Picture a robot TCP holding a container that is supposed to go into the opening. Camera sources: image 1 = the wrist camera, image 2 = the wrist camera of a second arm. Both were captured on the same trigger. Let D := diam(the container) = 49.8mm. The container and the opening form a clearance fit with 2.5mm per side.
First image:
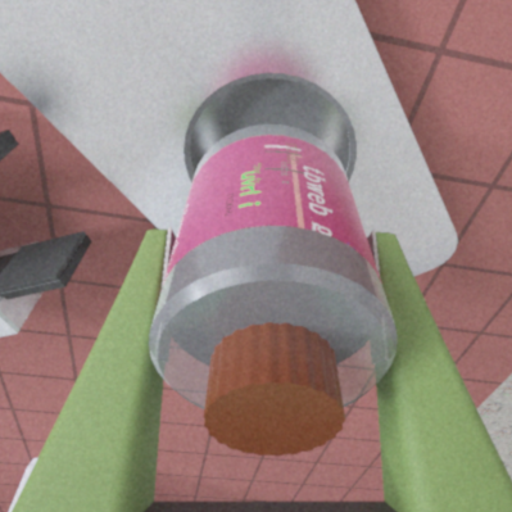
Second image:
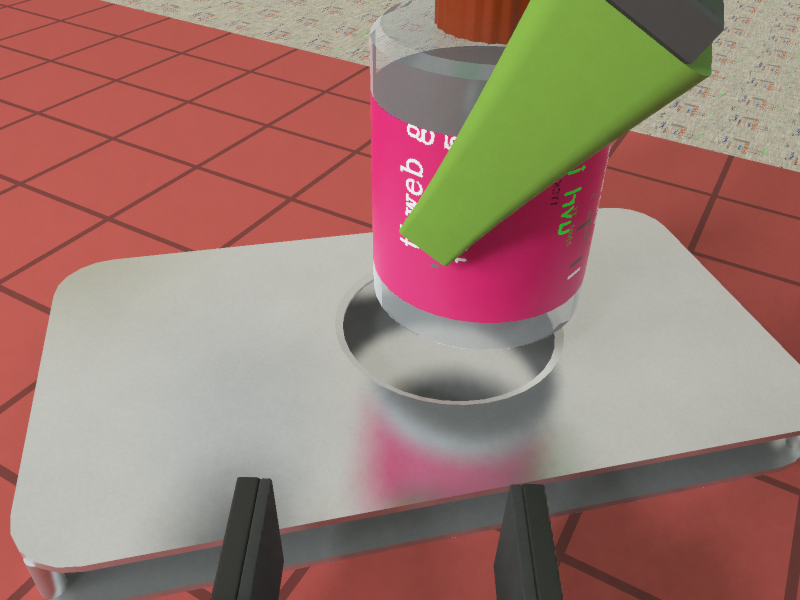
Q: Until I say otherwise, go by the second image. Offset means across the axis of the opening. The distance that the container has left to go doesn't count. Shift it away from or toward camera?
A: Away
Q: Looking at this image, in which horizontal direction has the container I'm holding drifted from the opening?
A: To the right.
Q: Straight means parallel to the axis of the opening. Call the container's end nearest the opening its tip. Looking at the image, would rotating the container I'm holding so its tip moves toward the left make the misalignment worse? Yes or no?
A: No
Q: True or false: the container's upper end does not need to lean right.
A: false
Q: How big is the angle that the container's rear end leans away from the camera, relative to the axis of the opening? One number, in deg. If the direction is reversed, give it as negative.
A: 0.2
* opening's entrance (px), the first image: (270, 160)
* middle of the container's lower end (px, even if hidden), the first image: (270, 194)
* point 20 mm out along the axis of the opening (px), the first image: (271, 192)
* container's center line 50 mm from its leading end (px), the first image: (272, 311)
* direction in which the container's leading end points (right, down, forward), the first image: [-0.01, -0.59, 0.81]
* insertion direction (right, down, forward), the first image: [-0.01, -0.61, 0.79]
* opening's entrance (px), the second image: (449, 321)
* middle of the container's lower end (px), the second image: (475, 288)
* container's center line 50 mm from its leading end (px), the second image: (493, 91)
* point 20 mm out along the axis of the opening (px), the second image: (455, 257)
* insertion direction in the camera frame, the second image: [-0.04, 0.78, 0.62]
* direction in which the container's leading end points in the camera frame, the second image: [-0.01, 0.79, 0.61]
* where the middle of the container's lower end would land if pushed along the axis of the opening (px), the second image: (470, 326)
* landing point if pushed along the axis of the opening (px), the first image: (269, 174)
